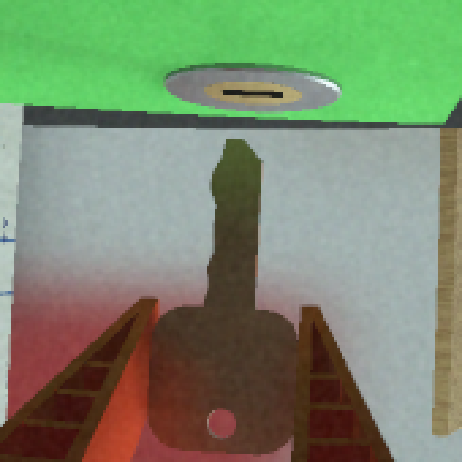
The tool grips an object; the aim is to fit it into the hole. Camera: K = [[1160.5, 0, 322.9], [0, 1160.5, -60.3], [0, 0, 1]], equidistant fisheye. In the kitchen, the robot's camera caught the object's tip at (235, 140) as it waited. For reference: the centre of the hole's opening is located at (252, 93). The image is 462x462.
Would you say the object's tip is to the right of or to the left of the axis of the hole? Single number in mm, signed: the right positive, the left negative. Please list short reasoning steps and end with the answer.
Tip at (235, 140), hole at (252, 93)
Gap along the axis ≈ 6.4 mm
Pushed straight in, it lands at (237, 95)
Its miss has a component of 14.8 px to the left
Scale that way ≈ 7.12 px/mm
Offset = 14.8 / 7.12 = 2.1 mm
So: -2.1
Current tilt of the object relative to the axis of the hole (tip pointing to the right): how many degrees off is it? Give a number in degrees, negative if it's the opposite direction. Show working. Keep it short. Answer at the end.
Tip at (235, 140)
30 mm back along its center line: (225, 354)
If it were straight, that would be at (225, 354)
The difference has a component of 0.0 px to the left
At about 7.41 px/mm, that's 0.0 / 7.41 = 0.0 mm
Its rear end leans asin(0.0 / 30) = 0° that way
So: 0
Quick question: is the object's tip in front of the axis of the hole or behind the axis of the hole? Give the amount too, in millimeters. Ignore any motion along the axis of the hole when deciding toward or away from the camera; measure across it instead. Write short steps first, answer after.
Tip at (235, 140), hole at (252, 93)
Gap along the axis ≈ 6.4 mm
Pushed straight in, it lands at (237, 95)
Its miss has a component of 3.1 px away from the viewer
Scale that way ≈ 1.64 px/mm
Offset = 3.1 / 1.64 = 1.9 mm
So: 1.9 mm behind
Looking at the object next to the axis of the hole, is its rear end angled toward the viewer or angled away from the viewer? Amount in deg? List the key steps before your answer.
If it were straight, the object would be seen about 79° from end-on
It's seen about 79° from end-on
Its rear end leans 79 - 79 = 0°
So: 0 degrees
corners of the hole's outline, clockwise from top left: (221, 88), (283, 91), (283, 97), (222, 94)
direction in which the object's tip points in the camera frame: [0.03, -0.93, 0.36]
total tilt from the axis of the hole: 0 degrees
